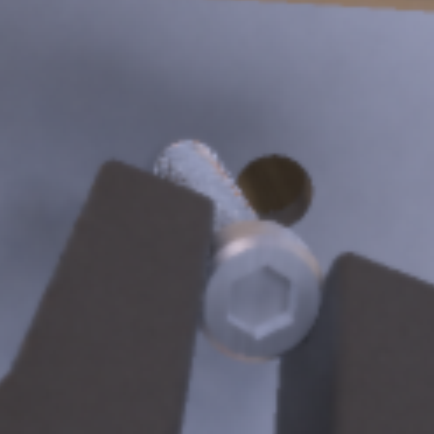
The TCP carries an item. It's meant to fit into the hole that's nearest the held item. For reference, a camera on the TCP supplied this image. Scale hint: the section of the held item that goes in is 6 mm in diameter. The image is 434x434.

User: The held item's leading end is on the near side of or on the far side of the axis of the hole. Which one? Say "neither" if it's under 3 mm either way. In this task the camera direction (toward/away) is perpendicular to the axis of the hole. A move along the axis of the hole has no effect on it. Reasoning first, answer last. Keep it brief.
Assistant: Tip at [187, 172], hole at [273, 193]
Gap along the axis ≈ 1.3 mm
Pushed straight in, it lands at [186, 168]
Its miss has a component of 47.3 px to the near side
Scale that way ≈ 10.99 px/mm
Offset = 47.3 / 10.99 = 4.3 mm
Answer: Near side
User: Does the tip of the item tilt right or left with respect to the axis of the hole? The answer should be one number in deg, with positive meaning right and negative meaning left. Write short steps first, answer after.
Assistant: Tip at [187, 172]
30 mm back along its center line: [253, 287]
If it were straight, that would be at [211, 294]
The difference has a component of 42.8 px right
At about 14.33 px/mm, that's 42.8 / 14.33 = 3.0 mm
Its tail end leans asin(3.0 / 30) = 6° that way, so its tip points left
Answer: -6
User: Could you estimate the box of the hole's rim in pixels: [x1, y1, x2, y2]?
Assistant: [233, 154, 312, 230]
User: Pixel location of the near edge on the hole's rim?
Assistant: [263, 156]
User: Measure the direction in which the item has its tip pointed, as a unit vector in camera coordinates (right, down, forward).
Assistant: [-0.18, -0.34, 0.92]
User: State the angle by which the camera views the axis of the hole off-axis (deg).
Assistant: 18
